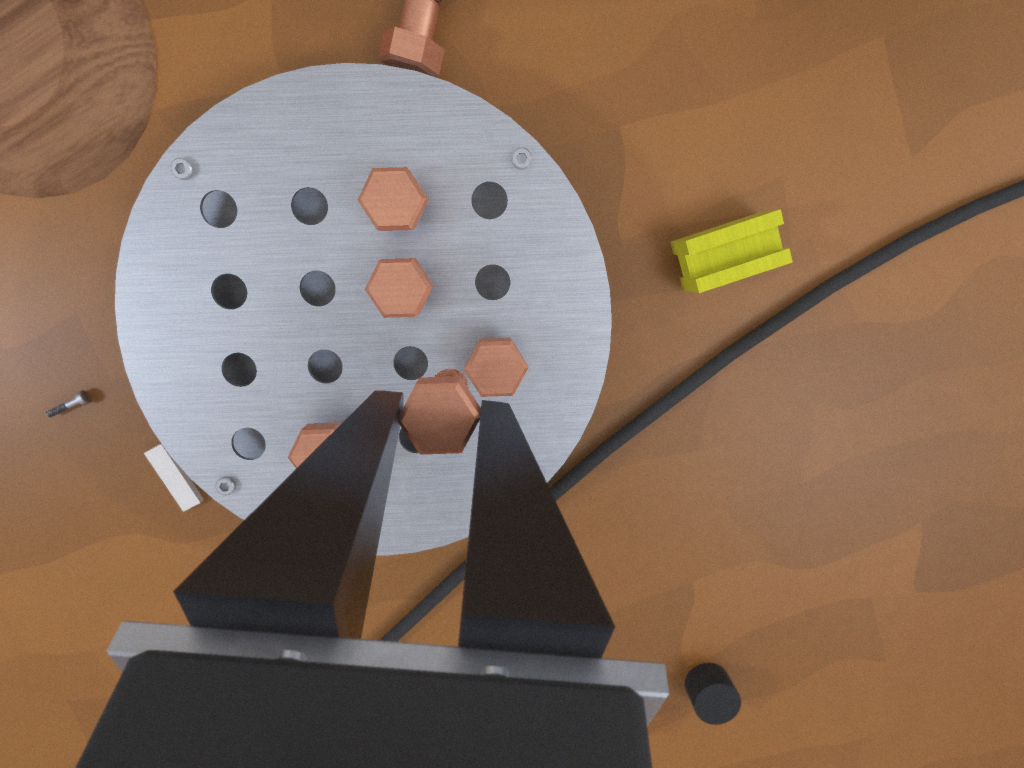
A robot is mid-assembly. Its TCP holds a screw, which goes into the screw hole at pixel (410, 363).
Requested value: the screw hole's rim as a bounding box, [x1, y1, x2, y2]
[393, 346, 428, 380]

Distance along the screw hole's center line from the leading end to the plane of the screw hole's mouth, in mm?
Can't tell exactly from nearly end-on: roughly 13 to 37 mm. A side view would help.

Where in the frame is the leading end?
x=449, y=386

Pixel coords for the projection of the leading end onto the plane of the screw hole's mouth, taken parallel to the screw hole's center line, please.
x=454, y=370

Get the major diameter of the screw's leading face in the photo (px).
36 px

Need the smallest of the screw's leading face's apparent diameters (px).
35 px

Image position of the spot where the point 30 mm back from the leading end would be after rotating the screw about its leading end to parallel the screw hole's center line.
x=442, y=410

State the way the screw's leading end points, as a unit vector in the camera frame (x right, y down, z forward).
[-0.02, -0.21, 0.98]

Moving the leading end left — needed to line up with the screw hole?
yes

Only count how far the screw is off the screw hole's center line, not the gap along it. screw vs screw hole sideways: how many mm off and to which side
15.9 mm, right

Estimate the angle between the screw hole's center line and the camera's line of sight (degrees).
12 degrees

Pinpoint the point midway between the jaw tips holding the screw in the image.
x=442, y=403

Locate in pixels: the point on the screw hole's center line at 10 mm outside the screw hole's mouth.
x=407, y=368

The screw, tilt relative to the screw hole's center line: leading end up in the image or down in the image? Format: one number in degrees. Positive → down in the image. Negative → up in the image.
0

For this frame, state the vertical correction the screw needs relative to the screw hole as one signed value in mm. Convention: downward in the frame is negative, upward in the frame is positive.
+2.6 mm

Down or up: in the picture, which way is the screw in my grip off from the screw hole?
down
